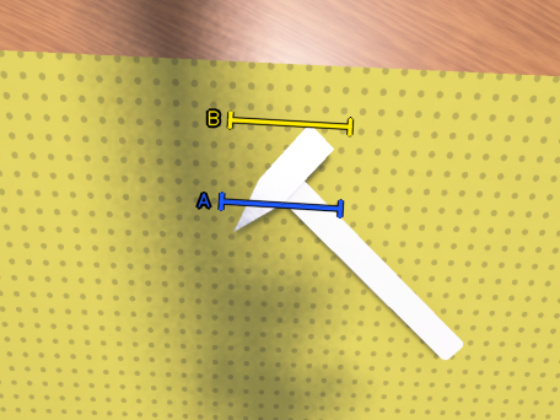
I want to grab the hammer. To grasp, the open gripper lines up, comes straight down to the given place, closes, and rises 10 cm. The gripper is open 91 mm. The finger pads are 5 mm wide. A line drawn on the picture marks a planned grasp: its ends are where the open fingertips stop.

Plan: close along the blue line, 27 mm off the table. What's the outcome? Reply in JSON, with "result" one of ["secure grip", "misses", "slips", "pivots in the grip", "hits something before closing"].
{"result": "misses"}
